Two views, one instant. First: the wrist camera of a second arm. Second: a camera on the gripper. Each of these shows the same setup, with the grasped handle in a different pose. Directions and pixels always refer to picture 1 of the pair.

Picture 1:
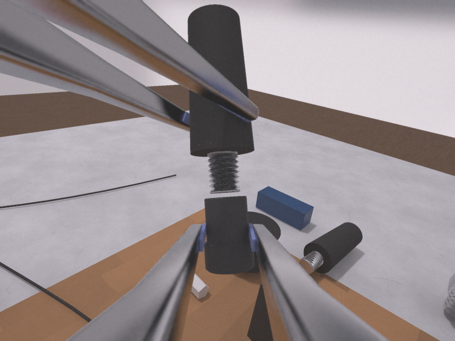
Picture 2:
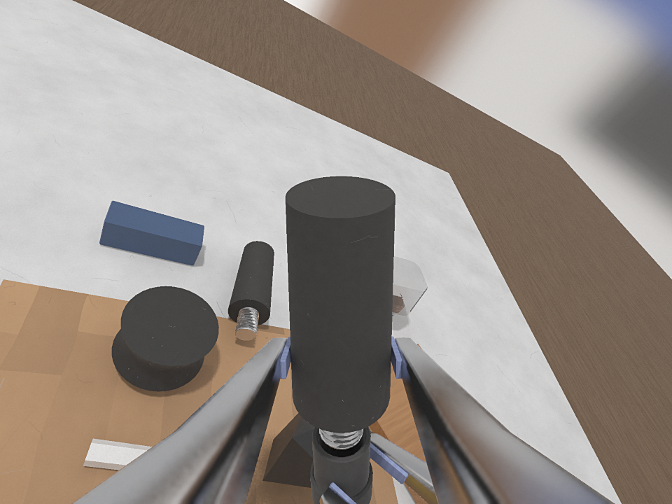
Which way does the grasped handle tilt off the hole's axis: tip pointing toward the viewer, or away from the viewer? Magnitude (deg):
0°
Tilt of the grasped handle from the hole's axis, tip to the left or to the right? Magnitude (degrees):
0°
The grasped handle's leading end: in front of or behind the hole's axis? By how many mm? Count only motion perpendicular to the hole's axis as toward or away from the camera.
0.0 mm
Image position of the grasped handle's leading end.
(225, 192)
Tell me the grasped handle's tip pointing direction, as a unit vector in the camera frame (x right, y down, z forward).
[0.07, 0.99, -0.08]
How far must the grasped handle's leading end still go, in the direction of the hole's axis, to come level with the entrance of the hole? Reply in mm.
2.2 mm

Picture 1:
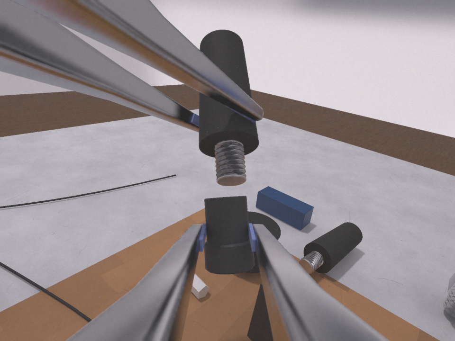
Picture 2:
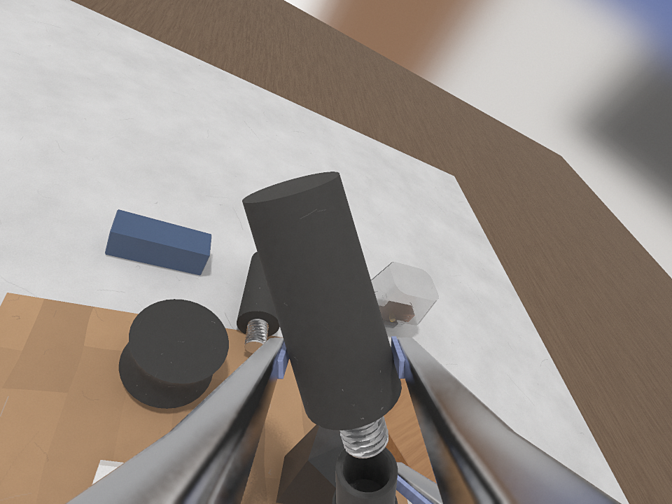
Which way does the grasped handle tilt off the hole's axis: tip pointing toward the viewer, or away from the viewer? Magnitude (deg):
18° toward
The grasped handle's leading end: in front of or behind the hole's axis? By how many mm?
2.6 mm behind
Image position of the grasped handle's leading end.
(231, 181)
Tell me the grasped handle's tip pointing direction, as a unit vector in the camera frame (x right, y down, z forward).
[0.06, 0.92, -0.38]
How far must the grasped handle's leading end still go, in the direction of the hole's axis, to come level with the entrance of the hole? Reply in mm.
7.7 mm

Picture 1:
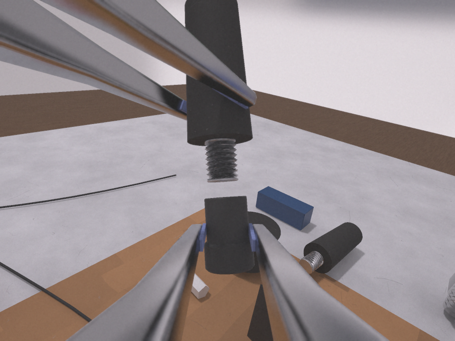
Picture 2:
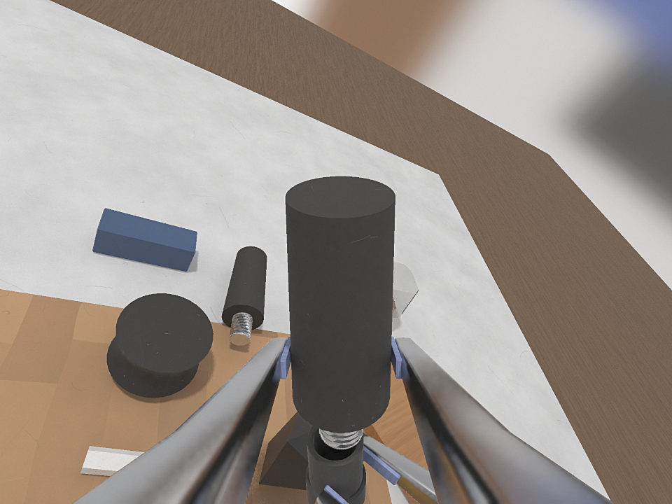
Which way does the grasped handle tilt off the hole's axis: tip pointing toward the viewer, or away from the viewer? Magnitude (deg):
0°
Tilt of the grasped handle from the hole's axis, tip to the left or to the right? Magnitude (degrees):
0°
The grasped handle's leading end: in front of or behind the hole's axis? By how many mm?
3.3 mm in front
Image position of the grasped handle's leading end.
(222, 181)
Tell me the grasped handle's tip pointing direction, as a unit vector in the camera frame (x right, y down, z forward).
[0.07, 0.99, -0.08]
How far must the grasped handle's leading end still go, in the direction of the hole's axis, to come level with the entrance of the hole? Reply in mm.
7.8 mm

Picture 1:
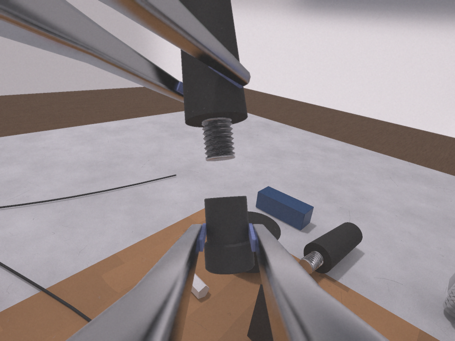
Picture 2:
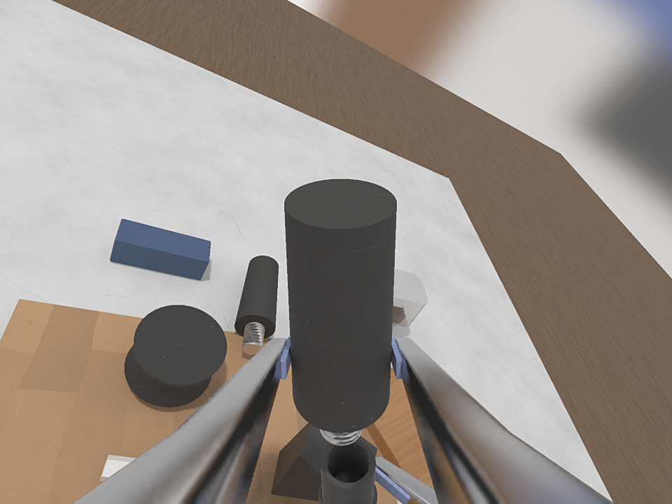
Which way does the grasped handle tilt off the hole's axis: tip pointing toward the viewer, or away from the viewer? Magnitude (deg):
2° away
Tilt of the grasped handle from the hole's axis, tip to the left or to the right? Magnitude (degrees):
2° right
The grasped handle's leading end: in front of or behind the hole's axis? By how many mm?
2.3 mm behind
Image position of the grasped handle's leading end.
(220, 159)
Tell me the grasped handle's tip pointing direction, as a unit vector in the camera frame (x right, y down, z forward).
[0.10, 0.99, -0.05]
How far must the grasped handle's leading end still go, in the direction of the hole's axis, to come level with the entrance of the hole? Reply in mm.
19.4 mm

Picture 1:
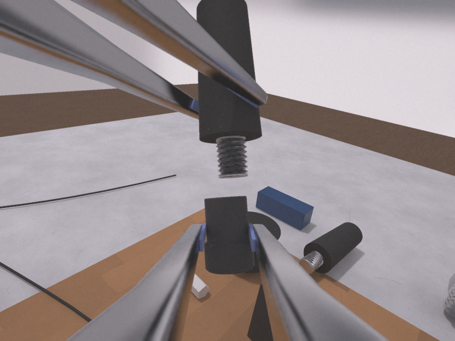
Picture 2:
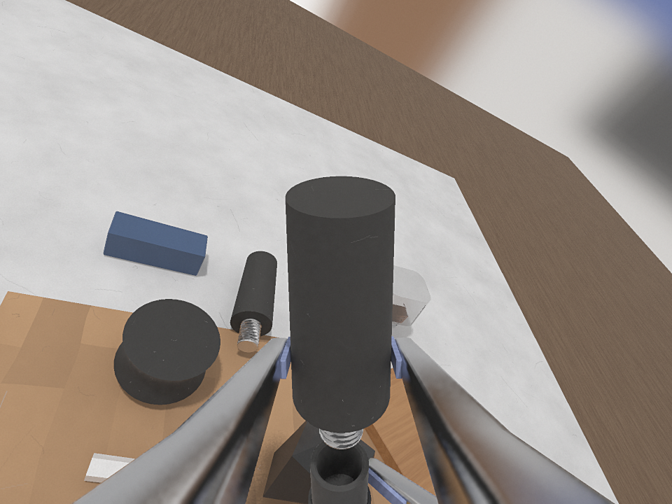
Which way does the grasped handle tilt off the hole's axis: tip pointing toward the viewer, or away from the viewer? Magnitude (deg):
0°
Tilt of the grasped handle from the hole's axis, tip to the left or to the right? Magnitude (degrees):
0°
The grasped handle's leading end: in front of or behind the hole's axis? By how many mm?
2.6 mm behind
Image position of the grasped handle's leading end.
(233, 177)
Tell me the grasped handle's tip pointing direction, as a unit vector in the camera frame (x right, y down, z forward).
[0.07, 0.99, -0.08]
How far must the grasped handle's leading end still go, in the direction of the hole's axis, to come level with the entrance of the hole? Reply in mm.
9.9 mm
